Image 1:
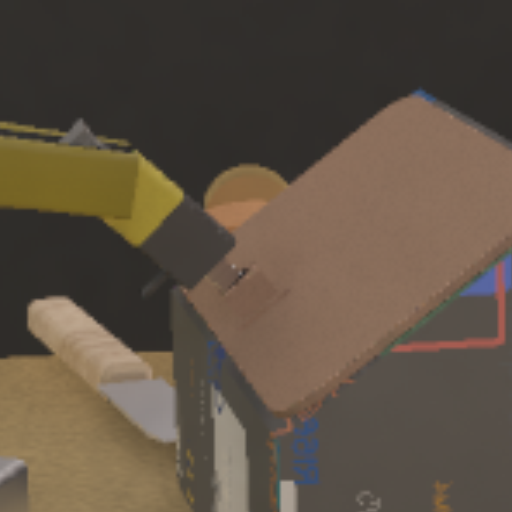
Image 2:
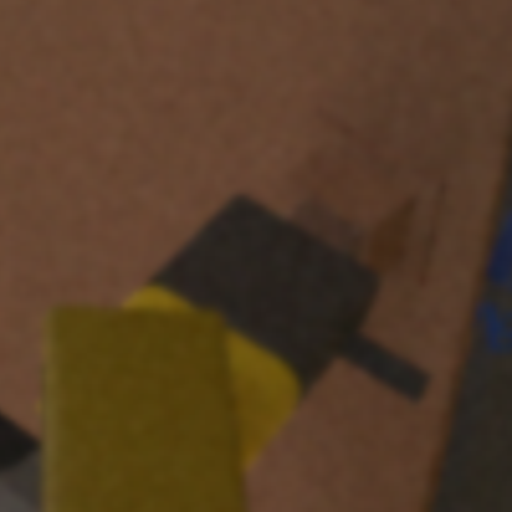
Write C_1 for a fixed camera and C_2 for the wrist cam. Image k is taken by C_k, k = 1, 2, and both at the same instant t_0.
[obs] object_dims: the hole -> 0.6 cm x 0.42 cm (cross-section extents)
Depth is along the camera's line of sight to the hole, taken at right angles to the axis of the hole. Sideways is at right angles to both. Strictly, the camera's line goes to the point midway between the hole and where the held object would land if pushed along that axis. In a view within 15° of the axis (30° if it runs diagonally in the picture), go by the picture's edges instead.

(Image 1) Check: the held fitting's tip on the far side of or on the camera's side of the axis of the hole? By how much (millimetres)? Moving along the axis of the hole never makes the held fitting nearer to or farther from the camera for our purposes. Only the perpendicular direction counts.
Camera's side, 2.7 mm

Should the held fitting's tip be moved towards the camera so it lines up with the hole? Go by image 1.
No

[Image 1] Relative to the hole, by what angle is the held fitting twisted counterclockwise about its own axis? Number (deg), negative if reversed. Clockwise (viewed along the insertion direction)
-7

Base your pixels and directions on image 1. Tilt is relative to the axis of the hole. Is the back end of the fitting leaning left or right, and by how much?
Left, 10°

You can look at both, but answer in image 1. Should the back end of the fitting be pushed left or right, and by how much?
Right, 10°

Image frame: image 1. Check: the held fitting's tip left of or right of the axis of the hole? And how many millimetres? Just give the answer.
Left, 1.3 mm

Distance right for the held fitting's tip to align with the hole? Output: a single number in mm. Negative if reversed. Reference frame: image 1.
1.3

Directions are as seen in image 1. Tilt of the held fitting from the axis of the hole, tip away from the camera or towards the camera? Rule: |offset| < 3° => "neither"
Away

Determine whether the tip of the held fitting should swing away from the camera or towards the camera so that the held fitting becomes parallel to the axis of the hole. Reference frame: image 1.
Towards
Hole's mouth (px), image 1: (236, 277)
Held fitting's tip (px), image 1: (231, 280)
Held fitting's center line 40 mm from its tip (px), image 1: (91, 161)
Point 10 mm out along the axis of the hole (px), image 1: (207, 241)
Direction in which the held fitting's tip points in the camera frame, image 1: [0.75, 0.63, 0.21]
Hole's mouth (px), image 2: (319, 237)
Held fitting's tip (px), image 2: (327, 227)
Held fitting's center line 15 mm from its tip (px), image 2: (247, 315)
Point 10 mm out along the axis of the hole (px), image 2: (249, 293)
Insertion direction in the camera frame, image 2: [0.68, -0.36, 0.64]
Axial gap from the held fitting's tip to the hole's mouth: 1.2 mm
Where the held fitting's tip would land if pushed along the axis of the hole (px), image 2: (335, 220)
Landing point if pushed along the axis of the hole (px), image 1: (234, 284)

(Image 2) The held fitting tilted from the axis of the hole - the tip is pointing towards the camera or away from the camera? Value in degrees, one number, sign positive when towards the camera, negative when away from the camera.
-10
